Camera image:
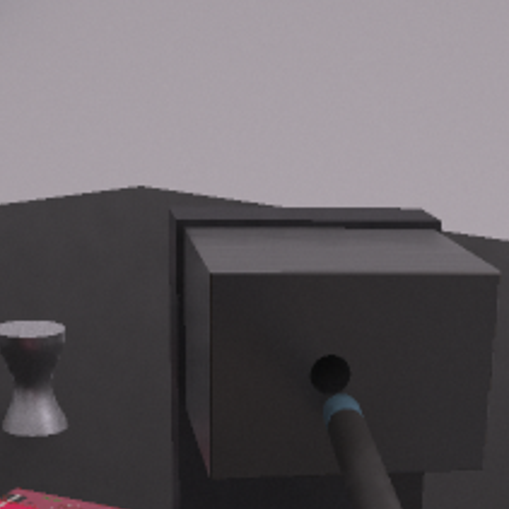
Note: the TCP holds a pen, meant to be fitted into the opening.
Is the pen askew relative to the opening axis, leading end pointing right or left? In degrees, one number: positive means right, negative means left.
+7
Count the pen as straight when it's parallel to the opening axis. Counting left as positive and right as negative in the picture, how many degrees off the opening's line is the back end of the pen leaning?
7°
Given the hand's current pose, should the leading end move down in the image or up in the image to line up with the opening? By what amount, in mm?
7.4 mm up
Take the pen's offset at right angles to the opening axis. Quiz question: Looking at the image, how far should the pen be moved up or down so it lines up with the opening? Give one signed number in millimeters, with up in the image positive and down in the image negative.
+7.4 mm
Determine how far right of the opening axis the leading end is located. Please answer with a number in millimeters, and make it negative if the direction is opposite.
+1.9
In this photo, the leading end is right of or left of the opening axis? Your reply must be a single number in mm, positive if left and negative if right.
-1.9
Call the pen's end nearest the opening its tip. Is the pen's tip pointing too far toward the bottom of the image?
Yes
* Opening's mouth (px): x=330, y=375
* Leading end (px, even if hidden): x=340, y=411
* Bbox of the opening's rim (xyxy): [310, 355, 350, 394]
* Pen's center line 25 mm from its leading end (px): x=353, y=446
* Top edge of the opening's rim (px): x=330, y=354
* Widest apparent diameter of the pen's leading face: 27 px
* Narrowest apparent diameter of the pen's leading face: 26 px
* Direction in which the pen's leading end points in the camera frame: [-0.10, -0.37, 0.92]
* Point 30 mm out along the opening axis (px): x=363, y=419
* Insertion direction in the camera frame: [-0.21, -0.40, 0.89]
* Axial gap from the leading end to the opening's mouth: 1.4 mm
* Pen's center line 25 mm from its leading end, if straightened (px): x=368, y=450
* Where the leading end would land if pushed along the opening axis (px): x=339, y=409
